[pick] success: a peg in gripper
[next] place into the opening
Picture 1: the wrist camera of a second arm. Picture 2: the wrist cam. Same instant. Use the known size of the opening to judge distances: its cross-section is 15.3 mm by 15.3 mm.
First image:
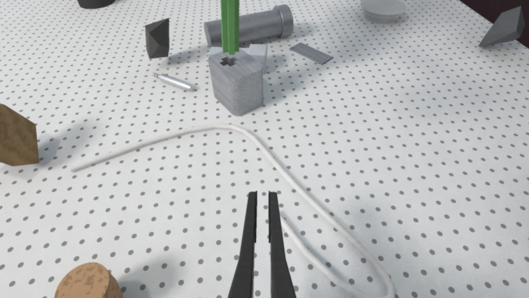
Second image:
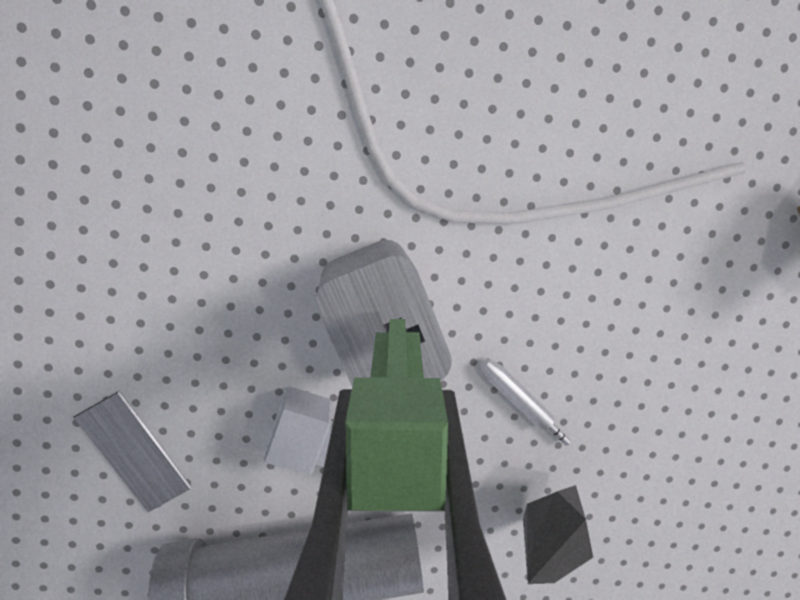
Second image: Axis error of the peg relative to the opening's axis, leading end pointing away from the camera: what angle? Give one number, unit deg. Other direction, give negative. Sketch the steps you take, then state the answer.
If it were straight, the peg would be seen about 18° from end-on
It's seen about 19° from end-on
Its back end leans 19 - 18 = 1° away from the camera, so its leading end points towards the camera
Answer: -1
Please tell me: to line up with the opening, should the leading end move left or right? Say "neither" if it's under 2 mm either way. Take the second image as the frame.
neither
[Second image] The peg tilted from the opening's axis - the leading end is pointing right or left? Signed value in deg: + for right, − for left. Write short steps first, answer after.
Leading end at [397, 339]
50 mm back along its center line: [396, 412]
If it were straight, that would be at [417, 405]
The difference has a component of 21.3 px left
At about 4.44 px/mm, that's 21.3 / 4.44 = 4.8 mm
Its back end leans asin(4.8 / 50) = 6° that way, so its leading end points right
Answer: 6
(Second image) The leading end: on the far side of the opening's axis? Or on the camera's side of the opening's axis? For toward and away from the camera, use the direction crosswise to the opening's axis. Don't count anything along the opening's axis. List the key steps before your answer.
The second image: leading end at [397, 339], opening at [400, 341]
The first image: leading end at [230, 50], opening at [228, 61]
Let g be the gap along the axis, d the offset away from the second image's camera, and s the offset to the right in the second image
s ≈ -0.8 mm
In the second image it looks -0.8 mm out along the axis: 0.31 g + 0.95 d + 0.01 s = -0.8
In the first image it looks 8.3 mm out along the axis: 0.86 g + 0.47 d - 0.2 s = 8.3
Solving: g = 12.1 mm, d = -4.8 mm
Answer: camera's side
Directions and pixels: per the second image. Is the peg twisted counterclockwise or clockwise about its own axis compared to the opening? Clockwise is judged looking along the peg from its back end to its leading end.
clockwise
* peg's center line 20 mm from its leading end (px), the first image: [230, 27]
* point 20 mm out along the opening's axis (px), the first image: [226, 40]
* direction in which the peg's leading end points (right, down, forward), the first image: [-0.07, 0.71, 0.70]
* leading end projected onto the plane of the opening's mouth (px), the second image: [394, 328]
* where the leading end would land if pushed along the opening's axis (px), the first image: [232, 63]
